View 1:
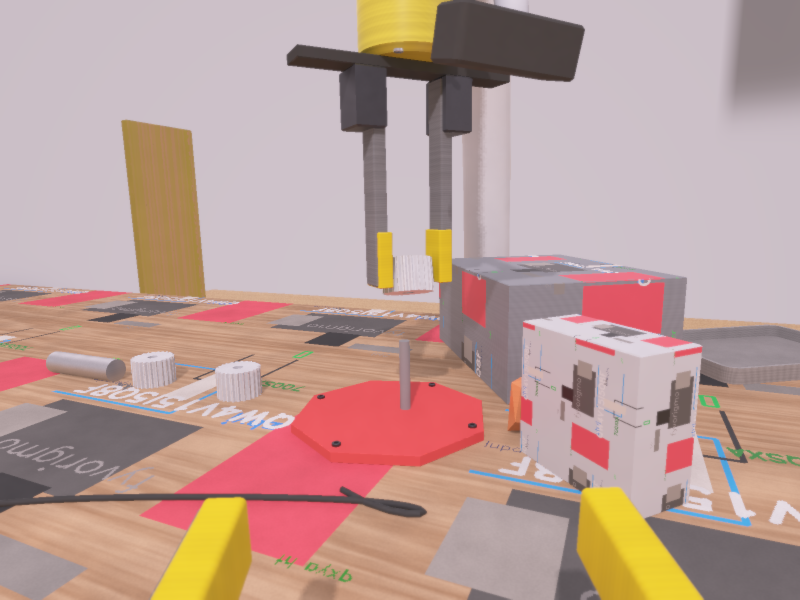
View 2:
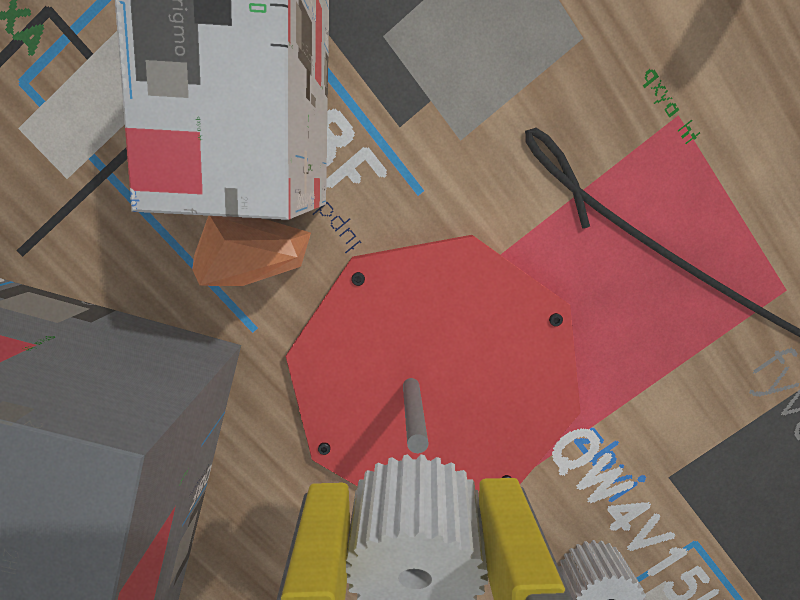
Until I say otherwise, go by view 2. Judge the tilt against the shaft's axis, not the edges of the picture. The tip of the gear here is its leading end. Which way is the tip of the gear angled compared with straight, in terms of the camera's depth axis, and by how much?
Toward the camera, 14.0°

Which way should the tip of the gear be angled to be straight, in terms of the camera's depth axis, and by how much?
Away from the camera, 14.0°

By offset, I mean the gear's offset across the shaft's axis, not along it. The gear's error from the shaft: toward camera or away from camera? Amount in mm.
Toward camera, 2.7 mm.

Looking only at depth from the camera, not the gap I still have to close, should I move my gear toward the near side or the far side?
Toward the far side.

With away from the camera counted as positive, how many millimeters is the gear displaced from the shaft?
-2.7 mm

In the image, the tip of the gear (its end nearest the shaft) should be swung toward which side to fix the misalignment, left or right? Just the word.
left

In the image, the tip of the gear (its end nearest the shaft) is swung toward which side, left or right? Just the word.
right

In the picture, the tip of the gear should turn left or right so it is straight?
left

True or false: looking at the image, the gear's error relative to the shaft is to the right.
False

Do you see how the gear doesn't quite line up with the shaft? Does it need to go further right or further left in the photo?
It needs to go further right.

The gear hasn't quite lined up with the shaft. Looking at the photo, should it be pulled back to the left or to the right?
It should be pulled back to the right.
